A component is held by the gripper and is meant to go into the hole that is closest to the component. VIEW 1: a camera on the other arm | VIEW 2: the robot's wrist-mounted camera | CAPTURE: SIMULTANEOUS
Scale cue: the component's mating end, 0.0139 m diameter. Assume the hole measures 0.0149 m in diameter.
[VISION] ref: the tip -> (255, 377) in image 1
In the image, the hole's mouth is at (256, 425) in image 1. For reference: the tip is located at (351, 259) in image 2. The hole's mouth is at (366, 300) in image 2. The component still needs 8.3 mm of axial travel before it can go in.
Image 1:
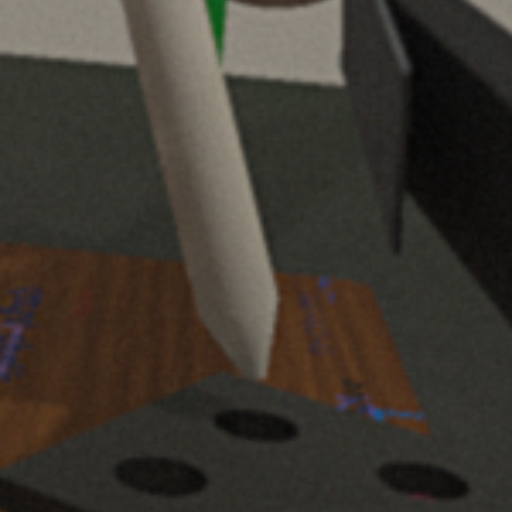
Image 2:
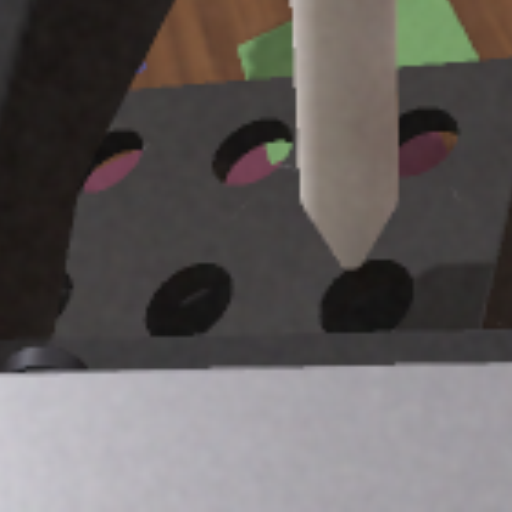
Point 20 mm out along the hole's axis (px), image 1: (268, 311)
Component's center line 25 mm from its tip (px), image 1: (220, 235)
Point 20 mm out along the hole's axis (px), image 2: (315, 203)
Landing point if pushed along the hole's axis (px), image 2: (372, 298)
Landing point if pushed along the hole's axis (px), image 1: (250, 424)

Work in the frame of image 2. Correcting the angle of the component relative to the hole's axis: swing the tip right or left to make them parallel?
Right

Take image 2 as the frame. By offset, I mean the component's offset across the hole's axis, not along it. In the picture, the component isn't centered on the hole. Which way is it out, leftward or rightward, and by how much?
Rightward, 0.9 mm

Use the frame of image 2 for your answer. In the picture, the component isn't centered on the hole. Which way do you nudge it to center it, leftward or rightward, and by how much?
Leftward, 0.9 mm

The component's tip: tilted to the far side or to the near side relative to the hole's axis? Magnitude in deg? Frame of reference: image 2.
Far side, 6.9°

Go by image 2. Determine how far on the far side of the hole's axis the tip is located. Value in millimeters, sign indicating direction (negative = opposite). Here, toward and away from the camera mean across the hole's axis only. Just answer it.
-0.3

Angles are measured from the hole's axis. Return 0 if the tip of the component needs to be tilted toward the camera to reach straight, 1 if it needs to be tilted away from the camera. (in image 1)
1
